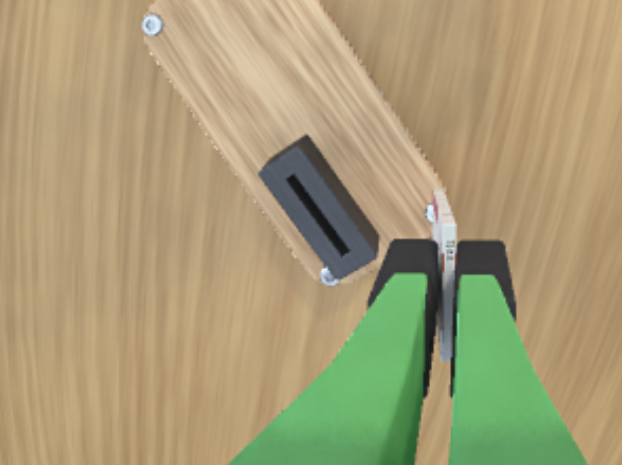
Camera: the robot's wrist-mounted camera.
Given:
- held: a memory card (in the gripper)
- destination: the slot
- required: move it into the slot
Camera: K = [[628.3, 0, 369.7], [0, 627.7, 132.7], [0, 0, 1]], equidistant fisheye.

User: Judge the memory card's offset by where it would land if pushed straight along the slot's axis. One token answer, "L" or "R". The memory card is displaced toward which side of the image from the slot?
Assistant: R
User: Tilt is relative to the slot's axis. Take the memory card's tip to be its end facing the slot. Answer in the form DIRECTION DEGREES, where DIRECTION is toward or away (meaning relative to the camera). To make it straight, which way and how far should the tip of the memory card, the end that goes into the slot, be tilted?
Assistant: toward 8
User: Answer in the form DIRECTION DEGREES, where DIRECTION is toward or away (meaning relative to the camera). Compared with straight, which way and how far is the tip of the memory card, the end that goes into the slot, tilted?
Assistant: away 8
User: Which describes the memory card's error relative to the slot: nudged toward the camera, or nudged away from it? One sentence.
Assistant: It's nudged toward the camera.
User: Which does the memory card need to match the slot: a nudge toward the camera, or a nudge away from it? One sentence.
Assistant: It needs a nudge away from the camera.
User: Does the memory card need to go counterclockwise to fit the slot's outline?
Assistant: Yes
